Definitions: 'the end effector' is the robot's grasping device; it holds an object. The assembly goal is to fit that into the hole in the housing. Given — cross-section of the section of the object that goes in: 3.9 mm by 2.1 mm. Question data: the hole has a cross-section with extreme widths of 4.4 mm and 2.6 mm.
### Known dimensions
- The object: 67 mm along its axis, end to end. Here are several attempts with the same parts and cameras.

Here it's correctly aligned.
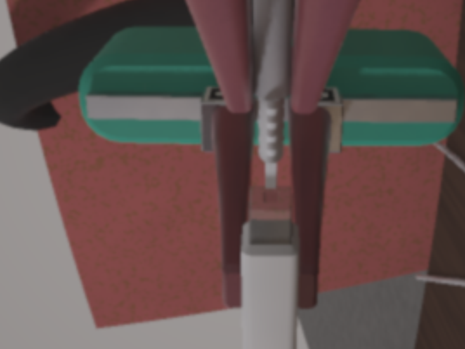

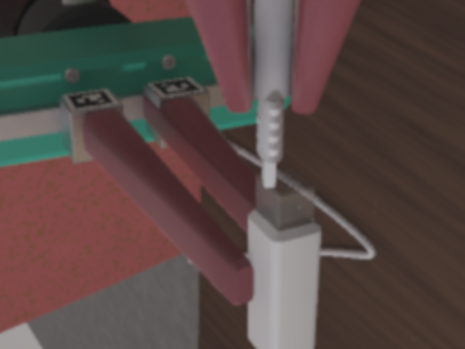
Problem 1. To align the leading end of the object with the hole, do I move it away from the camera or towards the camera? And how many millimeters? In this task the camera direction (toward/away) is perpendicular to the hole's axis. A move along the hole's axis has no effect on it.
Away, 2 mm

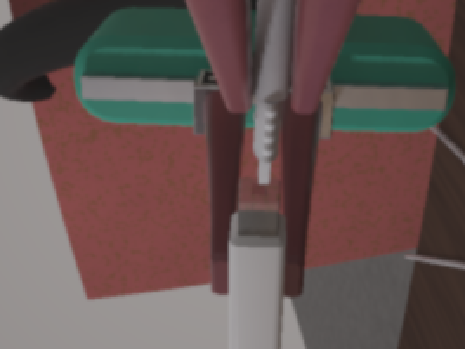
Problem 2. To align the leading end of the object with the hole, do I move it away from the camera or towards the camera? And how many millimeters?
Away, 1 mm

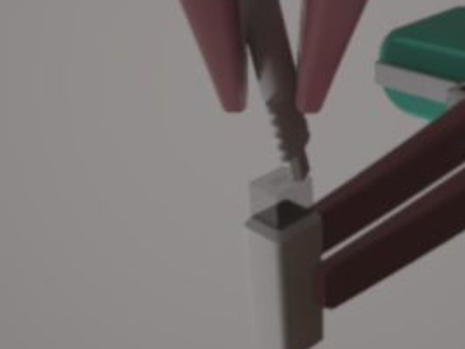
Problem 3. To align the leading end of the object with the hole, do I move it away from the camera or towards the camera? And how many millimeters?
0 mm

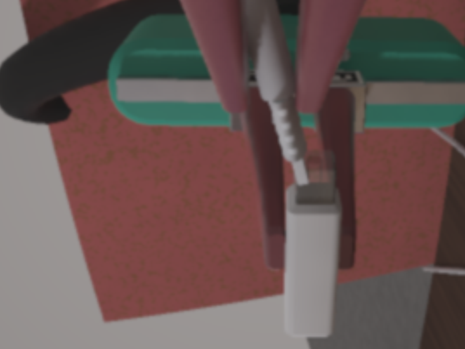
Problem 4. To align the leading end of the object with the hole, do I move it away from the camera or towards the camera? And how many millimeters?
Away, 11 mm

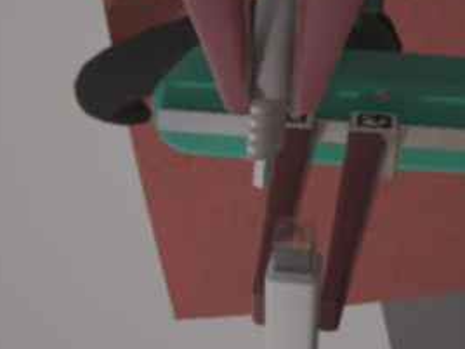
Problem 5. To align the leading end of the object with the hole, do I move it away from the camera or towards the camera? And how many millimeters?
Away, 6 mm

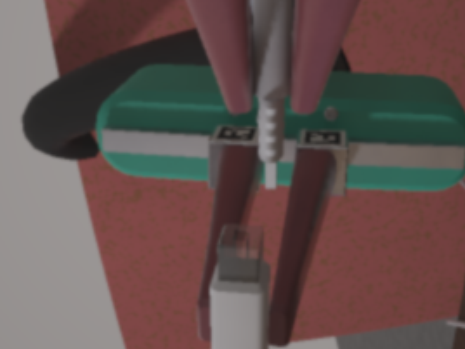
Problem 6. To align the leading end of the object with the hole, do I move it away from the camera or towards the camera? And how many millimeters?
Away, 1 mm

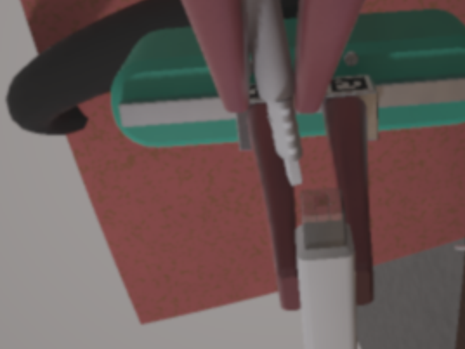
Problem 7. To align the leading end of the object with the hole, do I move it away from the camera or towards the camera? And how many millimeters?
Towards, 1 mm
